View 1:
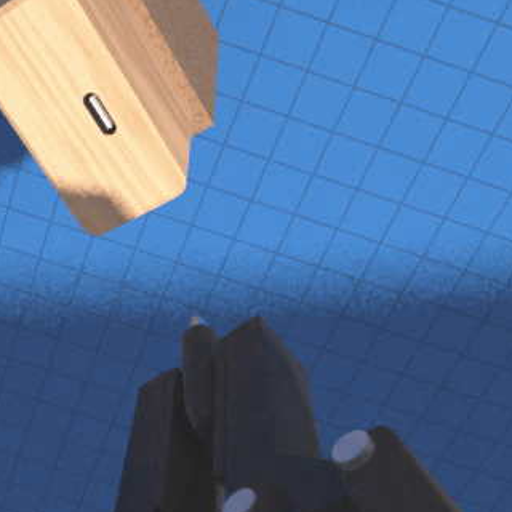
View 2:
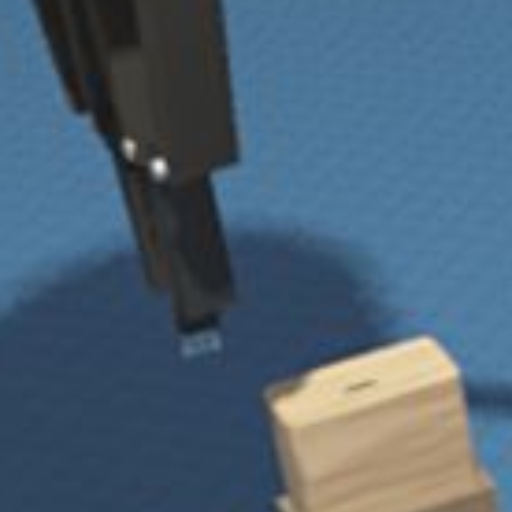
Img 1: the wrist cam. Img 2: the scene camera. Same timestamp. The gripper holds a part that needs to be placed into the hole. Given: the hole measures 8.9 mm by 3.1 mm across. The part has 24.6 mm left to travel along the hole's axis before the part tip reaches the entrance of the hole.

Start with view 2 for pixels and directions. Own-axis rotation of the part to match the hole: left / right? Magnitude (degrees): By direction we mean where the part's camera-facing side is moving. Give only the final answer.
left, 8.5 degrees
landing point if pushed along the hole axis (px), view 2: (222, 435)
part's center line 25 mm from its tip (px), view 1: (214, 399)
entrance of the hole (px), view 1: (99, 114)
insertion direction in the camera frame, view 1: [0.12, -0.57, 0.81]
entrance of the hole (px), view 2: (360, 386)
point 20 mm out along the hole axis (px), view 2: (346, 319)
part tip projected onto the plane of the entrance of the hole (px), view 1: (210, 265)
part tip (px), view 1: (206, 333)
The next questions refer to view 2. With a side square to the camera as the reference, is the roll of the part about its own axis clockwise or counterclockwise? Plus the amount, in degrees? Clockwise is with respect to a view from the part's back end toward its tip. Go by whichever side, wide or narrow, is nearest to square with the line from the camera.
Hard to tell from this view: probably between 8.0 degrees counterclockwise and 57.0 degrees counterclockwise. A closer look or another angle would help.
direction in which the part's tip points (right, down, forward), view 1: [0.05, -0.44, 0.90]
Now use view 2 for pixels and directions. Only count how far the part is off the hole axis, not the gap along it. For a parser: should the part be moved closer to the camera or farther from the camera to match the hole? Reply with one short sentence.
It should be moved farther from the camera.
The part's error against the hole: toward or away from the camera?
Toward
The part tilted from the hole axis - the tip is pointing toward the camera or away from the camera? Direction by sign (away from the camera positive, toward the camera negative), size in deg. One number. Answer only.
6.8
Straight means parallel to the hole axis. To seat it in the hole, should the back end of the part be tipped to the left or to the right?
left
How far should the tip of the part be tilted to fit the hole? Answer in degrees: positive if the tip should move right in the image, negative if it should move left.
+7.1°
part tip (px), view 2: (200, 350)
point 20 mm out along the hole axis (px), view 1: (86, 158)
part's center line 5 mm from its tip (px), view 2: (199, 334)
